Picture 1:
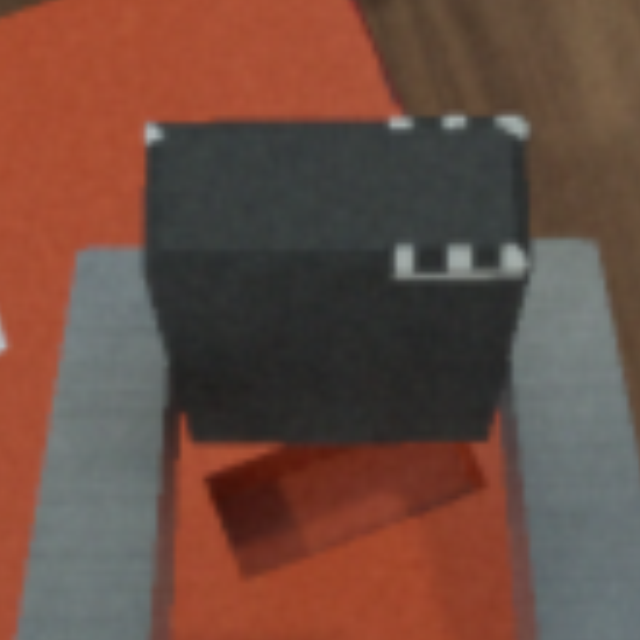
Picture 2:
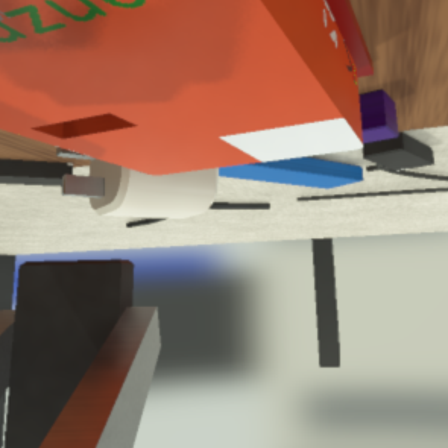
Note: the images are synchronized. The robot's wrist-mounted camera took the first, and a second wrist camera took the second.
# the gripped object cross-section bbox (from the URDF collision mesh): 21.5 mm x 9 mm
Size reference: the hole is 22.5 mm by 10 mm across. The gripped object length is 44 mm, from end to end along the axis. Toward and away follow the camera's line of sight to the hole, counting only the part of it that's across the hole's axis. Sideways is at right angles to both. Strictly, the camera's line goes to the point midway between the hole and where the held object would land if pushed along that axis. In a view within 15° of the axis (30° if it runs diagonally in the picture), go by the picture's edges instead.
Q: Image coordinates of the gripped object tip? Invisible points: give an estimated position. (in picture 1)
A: (339, 388)
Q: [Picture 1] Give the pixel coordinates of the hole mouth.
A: (345, 483)
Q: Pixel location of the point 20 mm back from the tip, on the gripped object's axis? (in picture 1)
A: (338, 312)
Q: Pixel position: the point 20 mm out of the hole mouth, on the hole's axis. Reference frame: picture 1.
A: (339, 431)
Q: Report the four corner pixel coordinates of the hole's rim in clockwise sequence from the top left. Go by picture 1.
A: (202, 476), (444, 384), (488, 487), (243, 582)
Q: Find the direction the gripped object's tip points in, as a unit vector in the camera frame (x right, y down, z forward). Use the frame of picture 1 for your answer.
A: [0.00, 0.51, 0.86]
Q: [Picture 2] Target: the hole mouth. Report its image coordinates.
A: (84, 127)
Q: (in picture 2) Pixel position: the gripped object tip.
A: (79, 260)
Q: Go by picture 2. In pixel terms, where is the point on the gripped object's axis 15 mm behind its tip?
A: (75, 331)
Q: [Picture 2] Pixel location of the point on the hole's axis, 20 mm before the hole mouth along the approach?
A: (80, 213)
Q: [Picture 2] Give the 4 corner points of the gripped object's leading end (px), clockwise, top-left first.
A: (26, 261), (118, 259), (128, 259), (42, 261)
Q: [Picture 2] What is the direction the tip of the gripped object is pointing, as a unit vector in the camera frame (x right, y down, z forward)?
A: [-0.02, -0.98, 0.20]
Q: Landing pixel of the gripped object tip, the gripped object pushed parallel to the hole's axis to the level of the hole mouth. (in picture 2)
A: (84, 128)
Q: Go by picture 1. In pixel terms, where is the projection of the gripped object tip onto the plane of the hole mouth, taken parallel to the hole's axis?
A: (348, 472)
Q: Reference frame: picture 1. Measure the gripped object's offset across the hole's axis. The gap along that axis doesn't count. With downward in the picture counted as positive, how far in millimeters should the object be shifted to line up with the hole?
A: +0.9 mm
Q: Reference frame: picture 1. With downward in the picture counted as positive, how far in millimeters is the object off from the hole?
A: -0.9 mm
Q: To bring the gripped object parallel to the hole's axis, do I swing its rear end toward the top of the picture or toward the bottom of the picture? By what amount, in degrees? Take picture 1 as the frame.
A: 0.5 degrees down
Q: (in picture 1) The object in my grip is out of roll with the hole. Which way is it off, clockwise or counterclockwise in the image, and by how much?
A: Clockwise, by 20.5°.
